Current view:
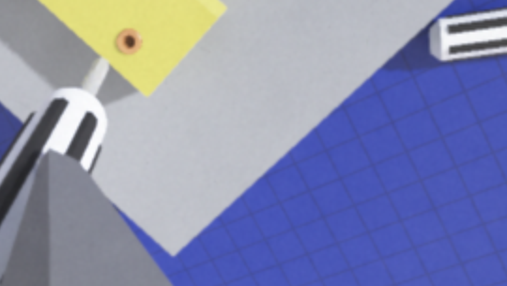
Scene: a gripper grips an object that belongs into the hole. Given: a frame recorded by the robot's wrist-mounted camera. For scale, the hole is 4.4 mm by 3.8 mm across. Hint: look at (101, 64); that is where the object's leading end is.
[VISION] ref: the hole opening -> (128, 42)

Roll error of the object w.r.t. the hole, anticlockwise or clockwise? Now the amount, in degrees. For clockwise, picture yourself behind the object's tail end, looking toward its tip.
Can't tell exactly from this view: probably between 21° clockwise and 11° anticlockwise. A closer look or another angle would help.
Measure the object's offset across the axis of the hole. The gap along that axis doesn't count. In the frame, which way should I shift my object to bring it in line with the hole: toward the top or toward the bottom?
bottom
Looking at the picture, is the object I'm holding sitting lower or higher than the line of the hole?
higher
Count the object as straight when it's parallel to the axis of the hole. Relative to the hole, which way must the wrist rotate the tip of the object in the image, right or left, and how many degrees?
Right, 7 degrees
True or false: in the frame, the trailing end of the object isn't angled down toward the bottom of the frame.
False
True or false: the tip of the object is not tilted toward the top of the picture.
False
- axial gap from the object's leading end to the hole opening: 33.0 mm
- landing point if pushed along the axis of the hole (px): (135, 38)
